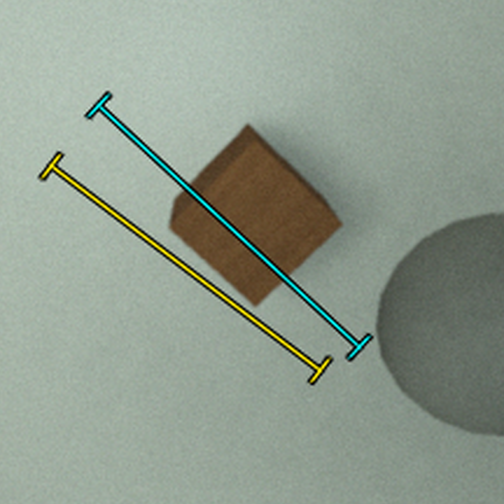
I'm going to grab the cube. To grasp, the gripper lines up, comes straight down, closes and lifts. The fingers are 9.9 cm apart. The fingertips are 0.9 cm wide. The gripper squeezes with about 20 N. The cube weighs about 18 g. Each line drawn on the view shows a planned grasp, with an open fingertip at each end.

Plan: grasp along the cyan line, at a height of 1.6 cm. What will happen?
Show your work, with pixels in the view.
Open fingertips: [98, 105] and [359, 347]
Way in: clear.
The fingers overlap it by 1.5 cm from their tips.
Width at the pads: 3.0 cm
Once gripped, the pads press on it head-on.
Weight: about 18 g
Center of mass: [251, 210], 0.7 cm horizontally from the middle of where it's gripped
The pads can hold that.
Answer: It's held firmly, and lifts cleanly.
